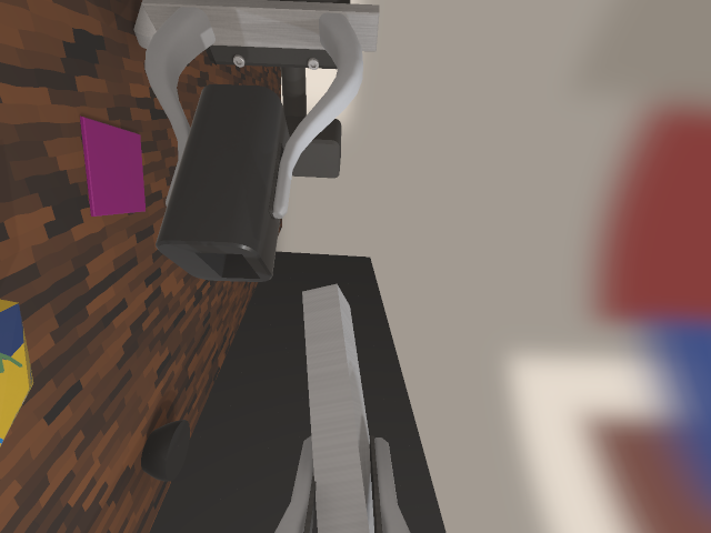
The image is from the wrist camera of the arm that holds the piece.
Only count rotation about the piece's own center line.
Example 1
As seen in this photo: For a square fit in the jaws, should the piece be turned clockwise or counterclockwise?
clockwise
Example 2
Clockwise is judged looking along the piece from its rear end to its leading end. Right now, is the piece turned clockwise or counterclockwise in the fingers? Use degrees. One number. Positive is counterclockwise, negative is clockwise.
13
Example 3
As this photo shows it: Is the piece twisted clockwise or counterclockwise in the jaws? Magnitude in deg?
13° counterclockwise
